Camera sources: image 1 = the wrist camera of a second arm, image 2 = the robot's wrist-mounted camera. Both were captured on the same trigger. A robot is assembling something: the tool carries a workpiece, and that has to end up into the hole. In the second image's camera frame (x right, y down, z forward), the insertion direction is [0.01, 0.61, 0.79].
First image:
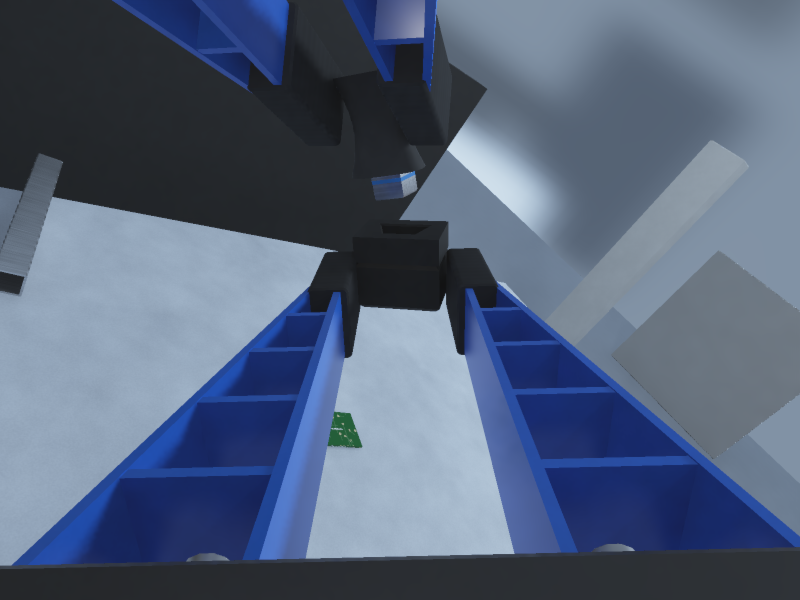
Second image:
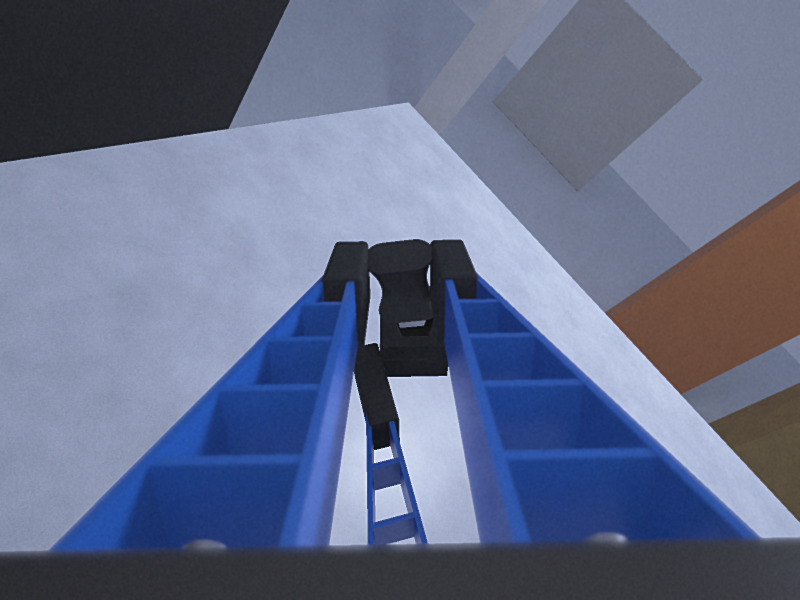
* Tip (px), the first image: (392, 196)
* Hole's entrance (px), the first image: (402, 228)
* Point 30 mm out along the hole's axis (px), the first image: (398, 128)
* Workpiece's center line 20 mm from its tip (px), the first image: (380, 126)
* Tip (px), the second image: (411, 318)
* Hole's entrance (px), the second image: (414, 325)
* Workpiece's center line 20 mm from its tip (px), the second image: (404, 284)
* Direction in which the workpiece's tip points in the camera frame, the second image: [0.14, 0.59, 0.79]
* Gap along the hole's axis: 11.5 mm
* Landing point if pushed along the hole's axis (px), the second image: (411, 336)
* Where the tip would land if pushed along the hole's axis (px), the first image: (394, 233)
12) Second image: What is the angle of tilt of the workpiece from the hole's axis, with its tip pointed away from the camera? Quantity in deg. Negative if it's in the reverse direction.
1
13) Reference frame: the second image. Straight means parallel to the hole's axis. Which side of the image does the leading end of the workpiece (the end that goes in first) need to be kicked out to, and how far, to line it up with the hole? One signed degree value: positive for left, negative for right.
8°
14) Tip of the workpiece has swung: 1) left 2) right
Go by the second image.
2
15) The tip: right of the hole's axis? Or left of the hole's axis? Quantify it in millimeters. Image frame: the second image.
1.0 mm left
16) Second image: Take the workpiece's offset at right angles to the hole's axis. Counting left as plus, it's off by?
1.0 mm
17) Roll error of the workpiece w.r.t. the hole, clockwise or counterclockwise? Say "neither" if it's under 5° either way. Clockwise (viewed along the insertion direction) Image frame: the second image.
neither
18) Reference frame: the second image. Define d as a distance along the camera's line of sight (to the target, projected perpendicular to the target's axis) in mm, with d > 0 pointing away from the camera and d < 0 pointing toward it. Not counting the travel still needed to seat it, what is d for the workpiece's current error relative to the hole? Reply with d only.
-5.0
